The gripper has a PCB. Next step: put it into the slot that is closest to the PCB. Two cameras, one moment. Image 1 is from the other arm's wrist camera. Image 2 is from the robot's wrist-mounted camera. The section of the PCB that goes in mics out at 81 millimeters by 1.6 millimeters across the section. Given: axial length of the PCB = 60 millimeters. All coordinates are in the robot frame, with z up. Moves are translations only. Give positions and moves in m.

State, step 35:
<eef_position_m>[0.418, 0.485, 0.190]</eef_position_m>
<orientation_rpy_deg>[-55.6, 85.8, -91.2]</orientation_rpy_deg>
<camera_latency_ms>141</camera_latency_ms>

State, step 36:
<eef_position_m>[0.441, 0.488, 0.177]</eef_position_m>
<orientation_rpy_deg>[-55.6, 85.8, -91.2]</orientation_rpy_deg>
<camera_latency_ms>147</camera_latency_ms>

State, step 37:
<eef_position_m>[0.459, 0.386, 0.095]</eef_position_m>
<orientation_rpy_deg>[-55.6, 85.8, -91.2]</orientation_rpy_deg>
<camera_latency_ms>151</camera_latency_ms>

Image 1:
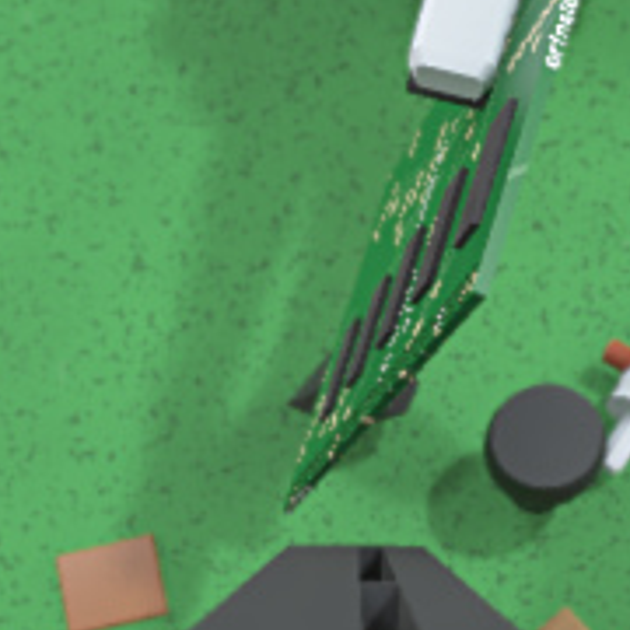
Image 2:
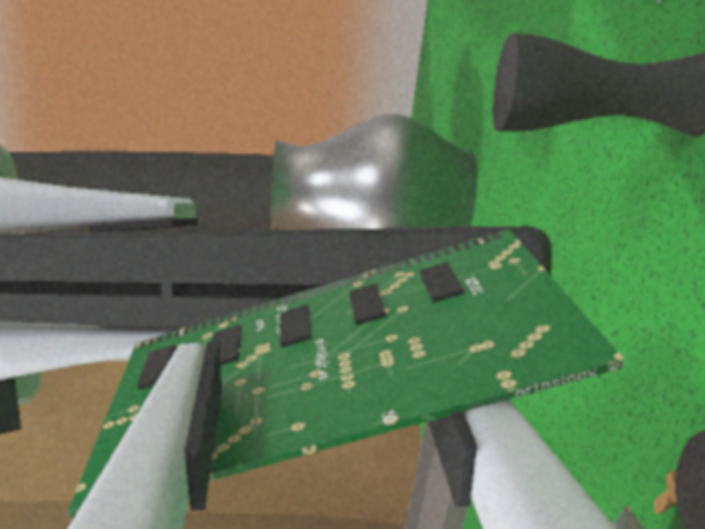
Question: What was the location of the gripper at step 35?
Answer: [0.418, 0.485, 0.190]
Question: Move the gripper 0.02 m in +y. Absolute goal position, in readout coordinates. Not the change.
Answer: [0.459, 0.406, 0.095]
